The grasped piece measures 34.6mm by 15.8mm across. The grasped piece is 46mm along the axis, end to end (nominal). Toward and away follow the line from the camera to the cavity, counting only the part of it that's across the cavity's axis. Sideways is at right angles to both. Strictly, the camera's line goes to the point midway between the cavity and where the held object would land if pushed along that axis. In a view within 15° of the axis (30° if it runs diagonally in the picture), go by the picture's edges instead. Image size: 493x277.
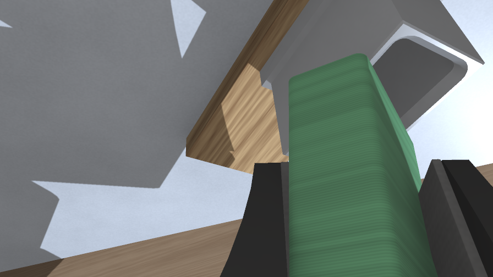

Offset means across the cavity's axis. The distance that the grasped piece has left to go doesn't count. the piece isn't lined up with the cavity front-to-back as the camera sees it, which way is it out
forward, toward the camera

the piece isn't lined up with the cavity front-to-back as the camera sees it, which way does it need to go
back, away from the camera

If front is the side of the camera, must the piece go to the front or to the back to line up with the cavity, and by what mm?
To the back, 4.6 mm.

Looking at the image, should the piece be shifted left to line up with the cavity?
No

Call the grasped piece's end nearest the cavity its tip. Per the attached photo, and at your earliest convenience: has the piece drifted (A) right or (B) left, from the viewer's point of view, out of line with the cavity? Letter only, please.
B

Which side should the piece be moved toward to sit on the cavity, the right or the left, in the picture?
right

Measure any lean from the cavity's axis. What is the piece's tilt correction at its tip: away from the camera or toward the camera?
The tip needs 2.7° away from the camera.

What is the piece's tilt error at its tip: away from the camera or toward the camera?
The tip is off by 2.7° toward the camera.

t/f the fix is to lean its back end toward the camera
true

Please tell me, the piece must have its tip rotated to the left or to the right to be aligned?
To the left.

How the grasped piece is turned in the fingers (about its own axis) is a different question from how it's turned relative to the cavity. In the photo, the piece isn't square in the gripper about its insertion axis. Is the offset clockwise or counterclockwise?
Counterclockwise

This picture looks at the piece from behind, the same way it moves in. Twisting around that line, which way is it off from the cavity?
Counterclockwise.

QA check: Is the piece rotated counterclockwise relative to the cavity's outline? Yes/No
Yes

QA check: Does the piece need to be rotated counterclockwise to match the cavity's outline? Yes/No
No
